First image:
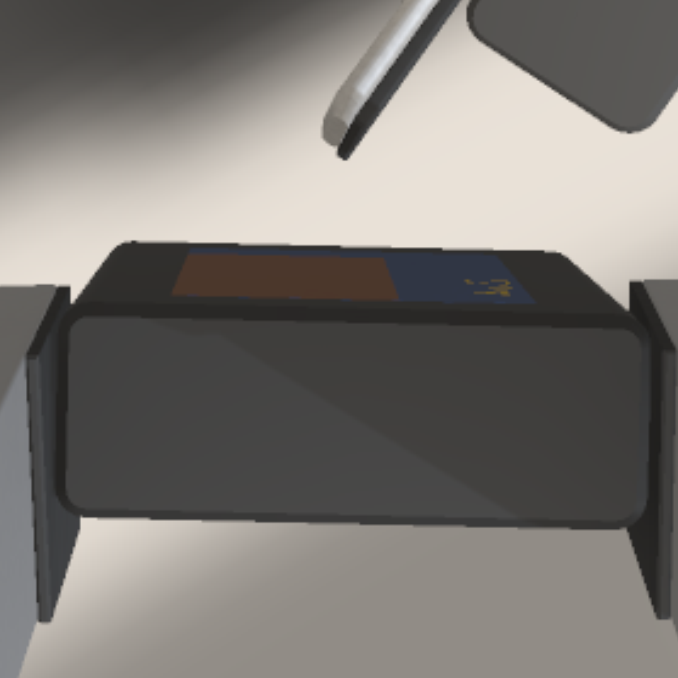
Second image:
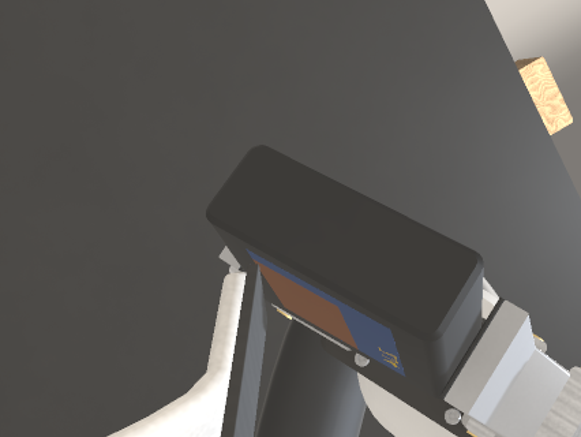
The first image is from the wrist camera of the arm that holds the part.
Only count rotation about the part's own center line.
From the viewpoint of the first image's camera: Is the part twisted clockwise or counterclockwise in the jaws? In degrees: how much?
Clockwise, 2°

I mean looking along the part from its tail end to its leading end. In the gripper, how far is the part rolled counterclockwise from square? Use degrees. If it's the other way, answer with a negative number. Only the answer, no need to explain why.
-2

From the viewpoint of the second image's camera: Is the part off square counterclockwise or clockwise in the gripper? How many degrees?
Counterclockwise, 2°

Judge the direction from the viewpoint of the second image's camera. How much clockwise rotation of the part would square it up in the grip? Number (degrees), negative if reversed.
2
